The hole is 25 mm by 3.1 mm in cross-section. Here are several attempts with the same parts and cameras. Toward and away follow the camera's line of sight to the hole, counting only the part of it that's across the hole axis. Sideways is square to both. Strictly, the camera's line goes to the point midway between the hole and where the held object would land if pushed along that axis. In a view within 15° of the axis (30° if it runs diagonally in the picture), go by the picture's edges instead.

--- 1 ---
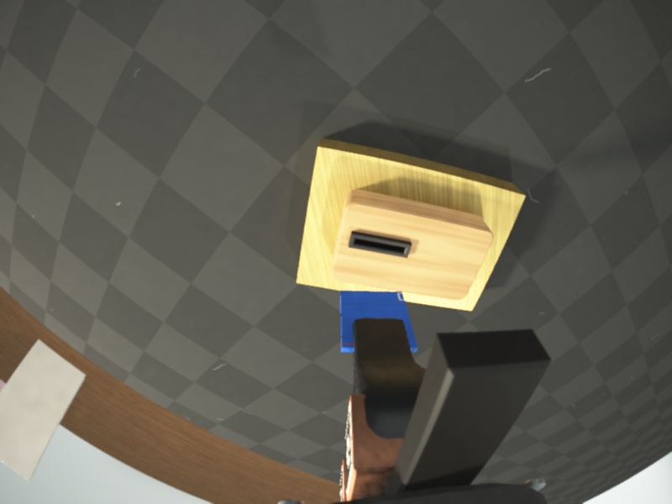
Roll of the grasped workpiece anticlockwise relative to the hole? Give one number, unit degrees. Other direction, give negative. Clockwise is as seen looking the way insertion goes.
8.3

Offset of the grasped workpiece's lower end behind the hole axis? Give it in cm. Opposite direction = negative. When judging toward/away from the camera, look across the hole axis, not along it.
-0.21

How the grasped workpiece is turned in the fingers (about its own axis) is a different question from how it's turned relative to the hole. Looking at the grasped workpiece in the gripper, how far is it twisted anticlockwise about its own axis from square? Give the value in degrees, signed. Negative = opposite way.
0.0

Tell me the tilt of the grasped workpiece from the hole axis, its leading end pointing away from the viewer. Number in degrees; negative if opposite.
4.0
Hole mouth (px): (380, 246)

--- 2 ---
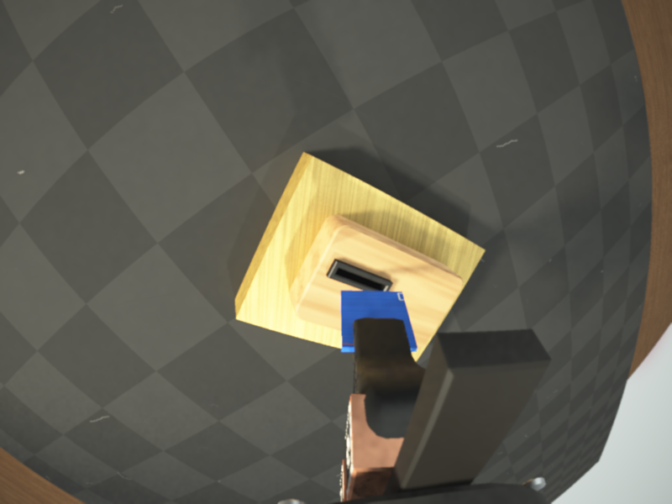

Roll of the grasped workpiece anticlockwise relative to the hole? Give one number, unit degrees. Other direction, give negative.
27.0

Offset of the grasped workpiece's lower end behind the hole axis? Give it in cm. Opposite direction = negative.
-0.20

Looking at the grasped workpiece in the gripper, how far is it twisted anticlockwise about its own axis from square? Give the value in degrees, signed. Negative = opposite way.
0.0
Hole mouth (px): (362, 281)

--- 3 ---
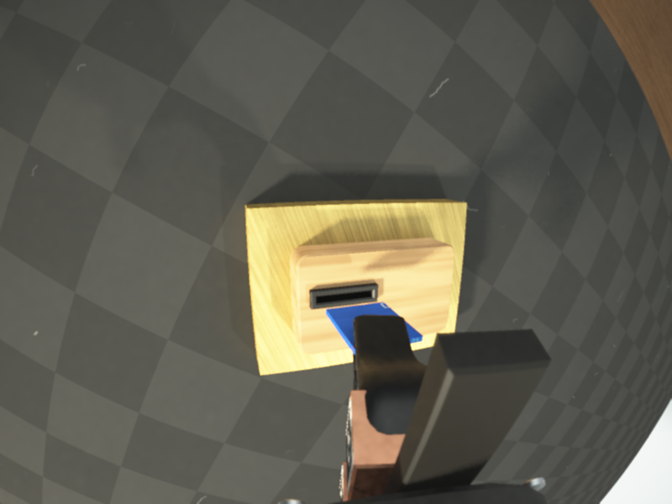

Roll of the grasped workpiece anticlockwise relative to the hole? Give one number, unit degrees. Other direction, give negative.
0.0

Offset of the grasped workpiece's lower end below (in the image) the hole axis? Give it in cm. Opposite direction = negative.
0.02

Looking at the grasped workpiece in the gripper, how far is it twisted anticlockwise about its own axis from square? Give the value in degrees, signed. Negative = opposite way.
-2.1

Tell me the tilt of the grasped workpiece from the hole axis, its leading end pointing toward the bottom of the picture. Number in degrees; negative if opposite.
0.0
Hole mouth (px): (345, 297)

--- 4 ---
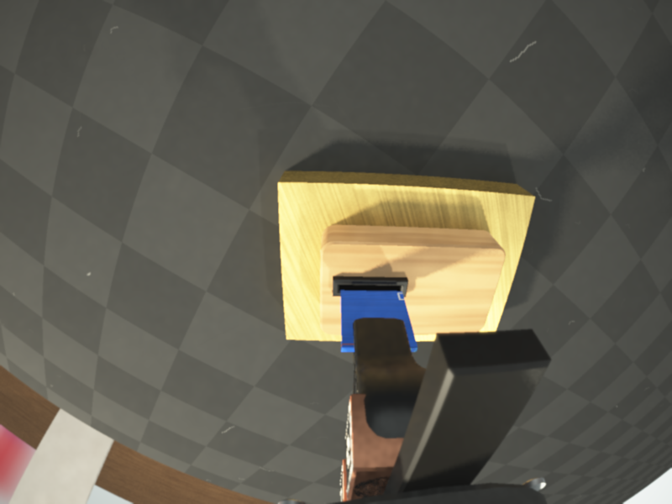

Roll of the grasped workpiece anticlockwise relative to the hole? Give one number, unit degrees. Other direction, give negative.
0.0

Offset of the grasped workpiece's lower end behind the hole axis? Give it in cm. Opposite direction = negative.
-0.03

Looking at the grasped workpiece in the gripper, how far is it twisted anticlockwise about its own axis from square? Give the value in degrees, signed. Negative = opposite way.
0.4

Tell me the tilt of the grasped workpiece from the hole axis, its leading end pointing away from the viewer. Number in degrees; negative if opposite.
0.0
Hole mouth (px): (370, 289)

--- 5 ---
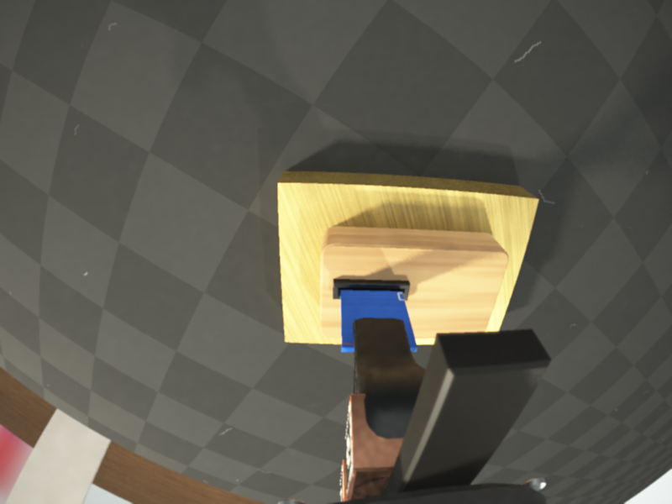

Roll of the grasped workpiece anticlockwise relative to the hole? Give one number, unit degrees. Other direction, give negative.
0.0

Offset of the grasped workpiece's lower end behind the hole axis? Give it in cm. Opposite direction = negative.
0.00

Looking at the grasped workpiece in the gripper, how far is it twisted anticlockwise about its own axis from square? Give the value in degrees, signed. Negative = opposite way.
0.0

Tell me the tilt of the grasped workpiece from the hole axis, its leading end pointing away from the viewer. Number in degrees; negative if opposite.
0.0
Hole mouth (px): (371, 292)

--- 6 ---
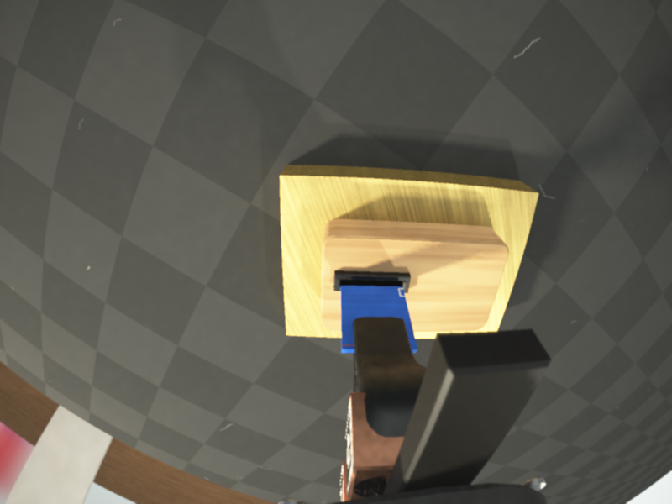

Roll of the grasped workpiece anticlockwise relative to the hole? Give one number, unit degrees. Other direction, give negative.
0.0

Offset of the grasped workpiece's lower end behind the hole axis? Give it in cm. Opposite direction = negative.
-0.01

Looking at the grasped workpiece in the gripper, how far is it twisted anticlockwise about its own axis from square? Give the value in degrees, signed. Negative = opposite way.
0.0

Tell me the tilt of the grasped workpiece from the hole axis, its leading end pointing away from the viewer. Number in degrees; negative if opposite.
-5.1
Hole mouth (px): (372, 284)

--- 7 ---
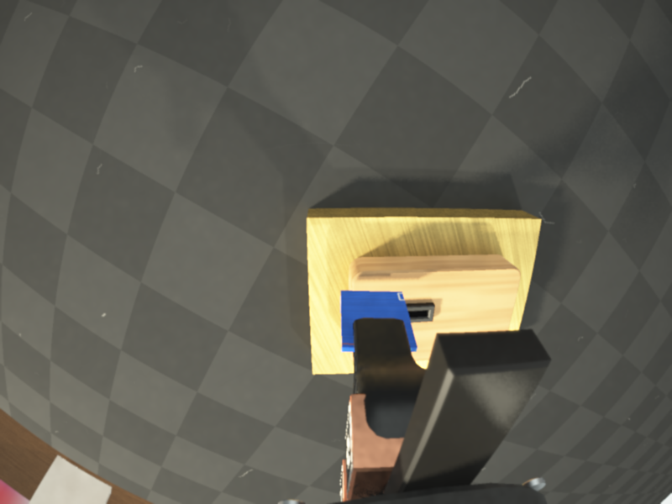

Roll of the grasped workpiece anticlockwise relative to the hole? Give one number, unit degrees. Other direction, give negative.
-2.0

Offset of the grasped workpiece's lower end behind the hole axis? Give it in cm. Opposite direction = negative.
-1.60

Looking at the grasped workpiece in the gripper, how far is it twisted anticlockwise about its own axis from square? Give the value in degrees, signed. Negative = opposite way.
0.0

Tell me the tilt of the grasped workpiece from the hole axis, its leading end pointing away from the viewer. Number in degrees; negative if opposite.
-6.9
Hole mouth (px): (400, 315)
